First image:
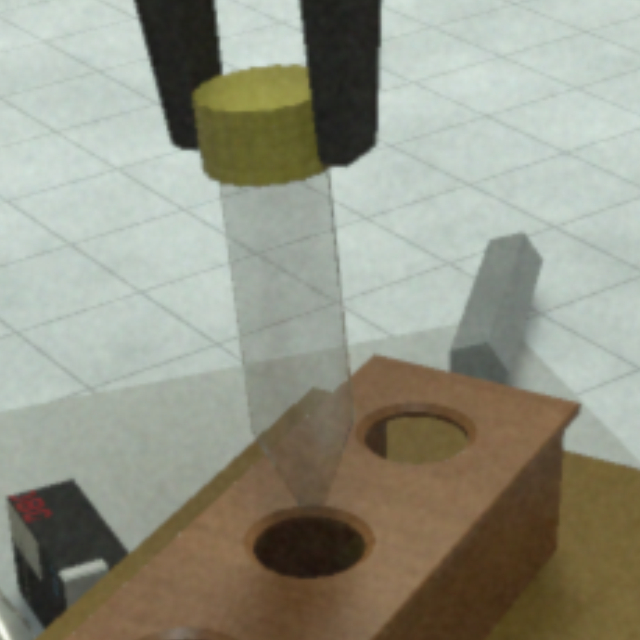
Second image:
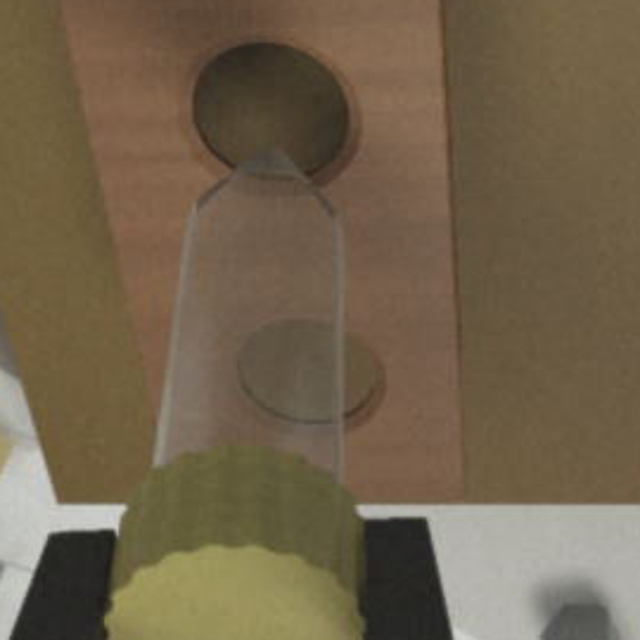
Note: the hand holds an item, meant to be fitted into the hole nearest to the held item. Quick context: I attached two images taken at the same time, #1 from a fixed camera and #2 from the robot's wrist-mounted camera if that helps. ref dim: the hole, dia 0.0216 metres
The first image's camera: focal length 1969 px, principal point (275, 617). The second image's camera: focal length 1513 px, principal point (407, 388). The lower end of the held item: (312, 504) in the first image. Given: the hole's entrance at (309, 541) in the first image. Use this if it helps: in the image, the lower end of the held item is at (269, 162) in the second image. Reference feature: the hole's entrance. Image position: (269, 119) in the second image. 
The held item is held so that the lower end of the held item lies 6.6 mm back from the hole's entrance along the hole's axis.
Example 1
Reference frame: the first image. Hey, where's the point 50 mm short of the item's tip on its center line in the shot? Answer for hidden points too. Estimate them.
(283, 259)

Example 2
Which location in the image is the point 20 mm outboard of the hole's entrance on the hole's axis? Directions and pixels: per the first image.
(306, 451)

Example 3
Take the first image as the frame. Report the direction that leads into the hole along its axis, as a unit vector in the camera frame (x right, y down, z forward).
[0.03, 0.81, 0.58]

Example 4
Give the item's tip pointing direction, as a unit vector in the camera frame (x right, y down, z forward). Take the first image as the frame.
[0.11, 0.84, 0.54]

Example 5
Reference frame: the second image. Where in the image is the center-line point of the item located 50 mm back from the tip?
(252, 411)

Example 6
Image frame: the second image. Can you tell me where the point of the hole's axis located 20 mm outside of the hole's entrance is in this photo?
(248, 201)

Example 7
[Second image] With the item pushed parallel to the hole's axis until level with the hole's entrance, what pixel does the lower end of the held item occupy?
(276, 136)

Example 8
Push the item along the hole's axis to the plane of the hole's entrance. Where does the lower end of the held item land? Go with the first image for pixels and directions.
(313, 533)

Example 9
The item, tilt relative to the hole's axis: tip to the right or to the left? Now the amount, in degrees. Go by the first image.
Right, 5 degrees

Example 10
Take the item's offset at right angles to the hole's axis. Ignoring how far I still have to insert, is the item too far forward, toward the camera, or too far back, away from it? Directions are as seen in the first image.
It's too far back.

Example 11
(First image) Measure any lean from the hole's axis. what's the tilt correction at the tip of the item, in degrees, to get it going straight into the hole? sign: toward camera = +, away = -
-3°

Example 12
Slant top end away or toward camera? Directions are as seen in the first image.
toward

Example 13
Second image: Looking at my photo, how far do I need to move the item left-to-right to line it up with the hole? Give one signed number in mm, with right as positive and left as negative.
-1 mm
